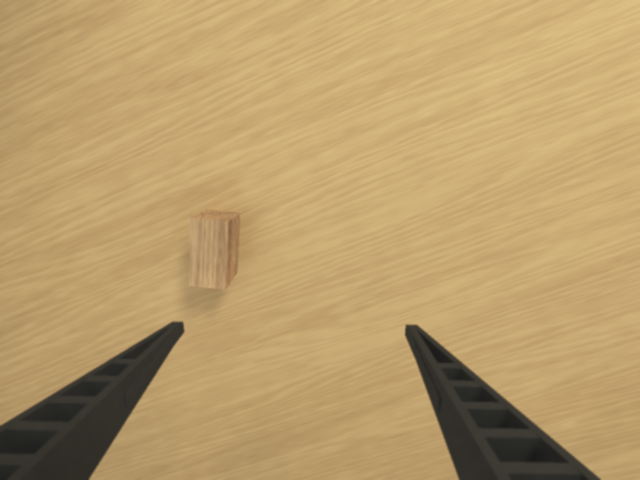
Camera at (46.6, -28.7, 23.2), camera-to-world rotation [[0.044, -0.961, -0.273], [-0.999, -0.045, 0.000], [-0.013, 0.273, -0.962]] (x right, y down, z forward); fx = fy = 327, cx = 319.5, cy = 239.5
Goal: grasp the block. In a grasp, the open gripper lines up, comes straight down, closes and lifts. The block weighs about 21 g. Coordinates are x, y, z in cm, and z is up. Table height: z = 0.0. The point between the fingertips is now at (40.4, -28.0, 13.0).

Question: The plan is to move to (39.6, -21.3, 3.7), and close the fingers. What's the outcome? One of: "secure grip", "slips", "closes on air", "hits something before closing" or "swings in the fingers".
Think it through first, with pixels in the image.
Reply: Open fingertips: (140, 255) and (263, 257)
Their height above the table: 3.7 cm
Way in: clear.
Between the pads: nothing. They close 0.6 cm short of it.
Answer: closes on air
